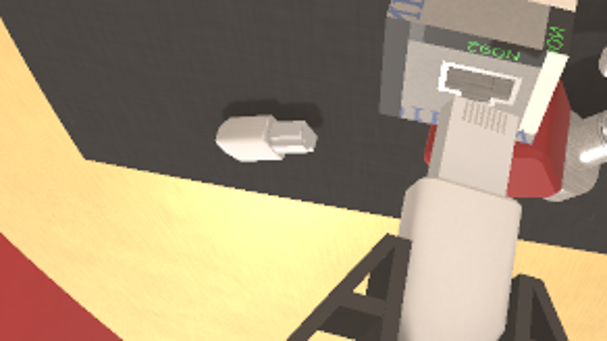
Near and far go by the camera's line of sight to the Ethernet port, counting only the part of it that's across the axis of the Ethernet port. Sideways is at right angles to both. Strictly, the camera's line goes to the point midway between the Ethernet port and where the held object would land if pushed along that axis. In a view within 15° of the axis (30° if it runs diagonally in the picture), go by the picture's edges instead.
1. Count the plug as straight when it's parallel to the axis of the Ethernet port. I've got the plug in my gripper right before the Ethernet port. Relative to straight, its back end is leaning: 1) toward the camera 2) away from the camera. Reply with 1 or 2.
2
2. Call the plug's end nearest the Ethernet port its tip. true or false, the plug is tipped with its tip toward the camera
true
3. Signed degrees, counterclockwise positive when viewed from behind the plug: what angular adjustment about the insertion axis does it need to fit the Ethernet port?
+16
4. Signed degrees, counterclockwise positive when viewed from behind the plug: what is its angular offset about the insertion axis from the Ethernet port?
-16
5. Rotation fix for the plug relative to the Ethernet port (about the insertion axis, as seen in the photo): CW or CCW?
CCW
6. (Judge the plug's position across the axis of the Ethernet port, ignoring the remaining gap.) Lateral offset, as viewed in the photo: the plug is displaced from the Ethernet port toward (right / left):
Right
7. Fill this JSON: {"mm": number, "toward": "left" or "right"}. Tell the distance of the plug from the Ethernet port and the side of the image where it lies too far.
{"mm": 1.1, "toward": "right"}
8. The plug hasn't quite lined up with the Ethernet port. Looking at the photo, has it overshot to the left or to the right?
It has overshot to the right.
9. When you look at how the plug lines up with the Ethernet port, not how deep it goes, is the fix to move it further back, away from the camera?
Yes
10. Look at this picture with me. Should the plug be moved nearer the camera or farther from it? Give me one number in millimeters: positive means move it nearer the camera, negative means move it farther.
-5.1 mm
